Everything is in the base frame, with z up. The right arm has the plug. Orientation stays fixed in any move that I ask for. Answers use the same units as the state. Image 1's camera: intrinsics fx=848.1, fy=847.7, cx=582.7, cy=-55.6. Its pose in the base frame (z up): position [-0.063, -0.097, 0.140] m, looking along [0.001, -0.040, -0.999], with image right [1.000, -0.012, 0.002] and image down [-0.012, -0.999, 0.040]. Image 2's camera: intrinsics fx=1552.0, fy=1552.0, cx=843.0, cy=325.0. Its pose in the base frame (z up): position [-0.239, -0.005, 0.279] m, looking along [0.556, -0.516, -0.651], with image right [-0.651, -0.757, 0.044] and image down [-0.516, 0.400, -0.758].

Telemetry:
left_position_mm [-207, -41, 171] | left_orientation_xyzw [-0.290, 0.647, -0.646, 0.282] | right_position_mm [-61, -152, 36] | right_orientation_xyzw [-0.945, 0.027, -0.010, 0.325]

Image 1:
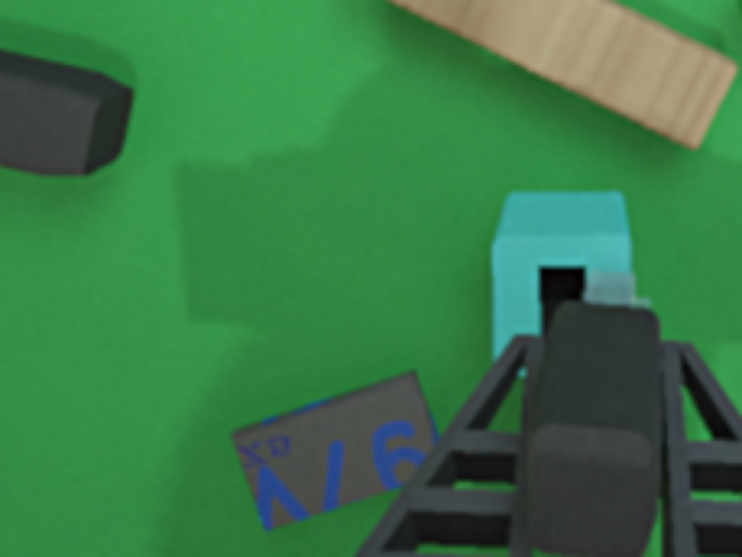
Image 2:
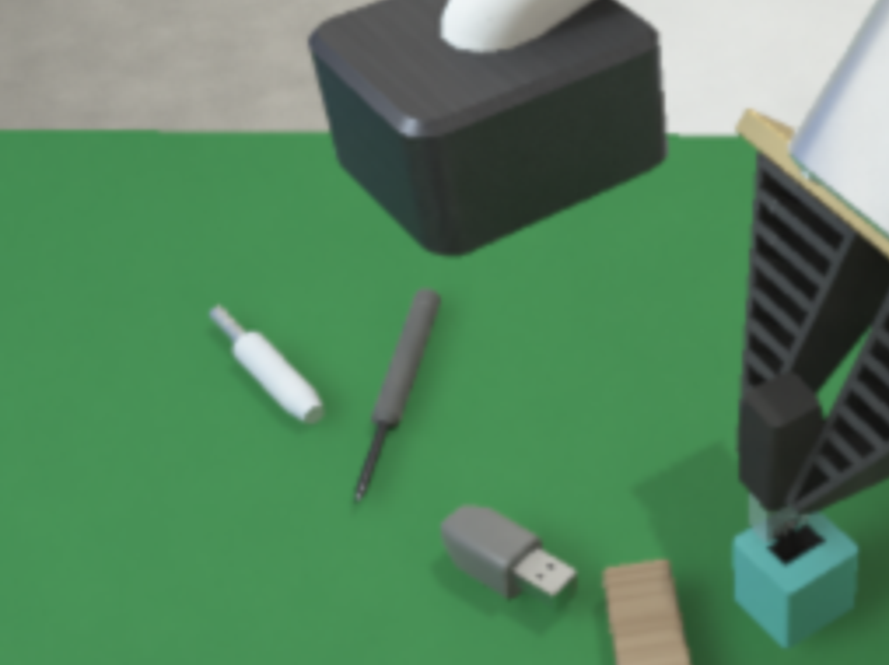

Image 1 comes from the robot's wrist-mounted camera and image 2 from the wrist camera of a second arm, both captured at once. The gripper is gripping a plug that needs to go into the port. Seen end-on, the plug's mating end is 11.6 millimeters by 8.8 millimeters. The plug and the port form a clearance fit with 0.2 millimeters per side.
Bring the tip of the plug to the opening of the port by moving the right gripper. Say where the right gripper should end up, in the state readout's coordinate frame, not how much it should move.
[-68, -151, 35]
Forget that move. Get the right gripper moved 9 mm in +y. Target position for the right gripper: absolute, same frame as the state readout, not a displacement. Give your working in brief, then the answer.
Now at [-61, -152, 36]
Move by [0, 9, 0]
x: -61 + 0 = -61
y: -152 + 9 = -143
z: 36 + 0 = 36
Final answer: [-61, -143, 36]
